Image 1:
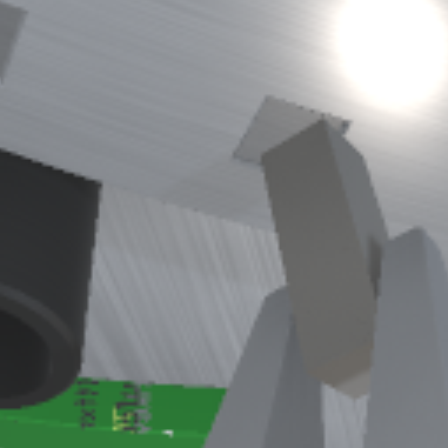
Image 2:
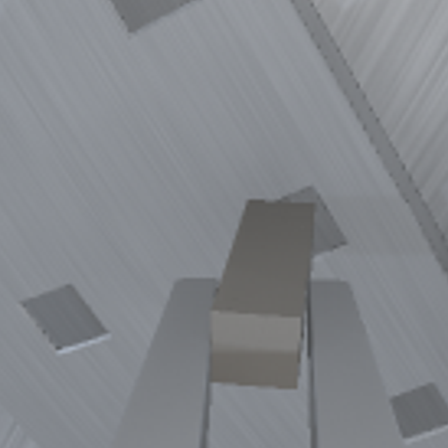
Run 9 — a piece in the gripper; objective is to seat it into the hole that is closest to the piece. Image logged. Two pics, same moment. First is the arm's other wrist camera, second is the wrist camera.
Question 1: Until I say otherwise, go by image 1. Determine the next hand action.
Tilt the piece's tail end 4° to the left and 6° toward the viewer, pivoting on its tip. Turn it 30° anticlockwise, as seen from its tail end. Move the piece 3.5 mm to the left. Then slide it straight in.
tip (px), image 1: [312, 155]
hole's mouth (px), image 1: [290, 142]
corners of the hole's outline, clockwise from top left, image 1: [268, 99], [346, 124], [309, 182], [234, 160]
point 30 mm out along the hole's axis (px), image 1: [306, 270]
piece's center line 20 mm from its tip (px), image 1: [336, 245]
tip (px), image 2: [280, 231]
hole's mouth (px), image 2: [295, 232]
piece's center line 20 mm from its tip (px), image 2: [270, 279]
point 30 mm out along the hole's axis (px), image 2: [285, 325]
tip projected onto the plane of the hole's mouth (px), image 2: [281, 222]
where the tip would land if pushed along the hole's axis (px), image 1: [310, 142]
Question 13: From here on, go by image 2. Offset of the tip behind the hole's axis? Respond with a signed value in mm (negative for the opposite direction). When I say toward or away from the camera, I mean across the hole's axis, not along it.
-2.0
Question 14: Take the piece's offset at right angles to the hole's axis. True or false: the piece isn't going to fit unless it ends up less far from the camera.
False
